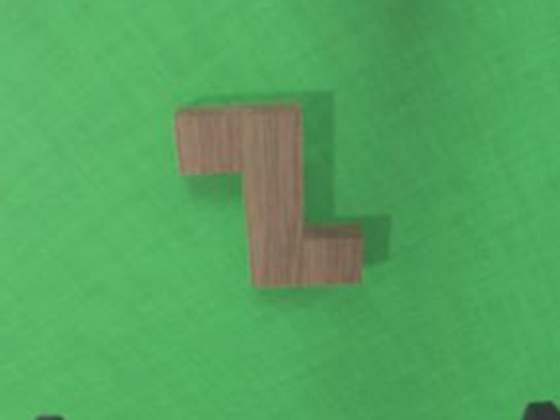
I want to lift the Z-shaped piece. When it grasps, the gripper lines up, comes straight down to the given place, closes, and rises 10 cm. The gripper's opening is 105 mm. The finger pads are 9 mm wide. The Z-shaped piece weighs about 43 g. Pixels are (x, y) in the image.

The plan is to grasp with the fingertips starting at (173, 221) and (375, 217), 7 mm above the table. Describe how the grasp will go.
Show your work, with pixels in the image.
Way in: clear.
The fingers overlap it by 8 mm from their tips.
Width at the pads: 28 mm
Once gripped, the pads press on it head-on.
Weight: about 43 g
Center of mass: (274, 199), 12 mm horizontally from the middle of where it's gripped
The pads can hold that.
Answer: It's held firmly, and lifts cleanly.
